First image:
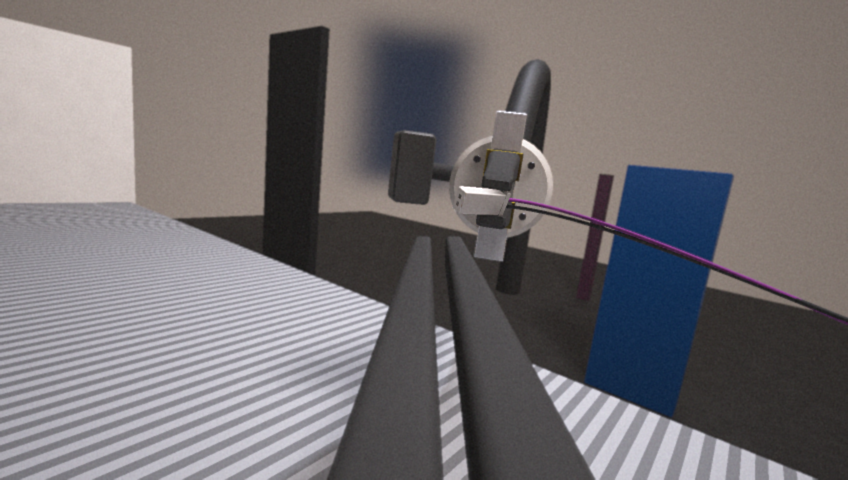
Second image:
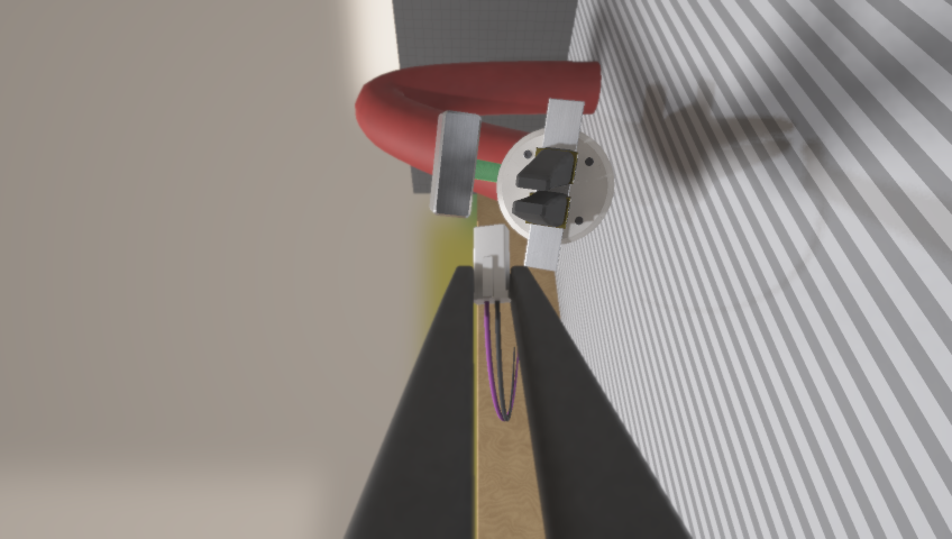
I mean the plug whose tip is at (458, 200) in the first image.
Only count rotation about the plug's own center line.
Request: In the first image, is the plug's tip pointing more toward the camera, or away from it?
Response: toward
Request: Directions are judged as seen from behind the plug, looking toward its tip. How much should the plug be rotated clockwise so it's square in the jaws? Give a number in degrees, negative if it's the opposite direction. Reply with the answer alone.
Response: 18
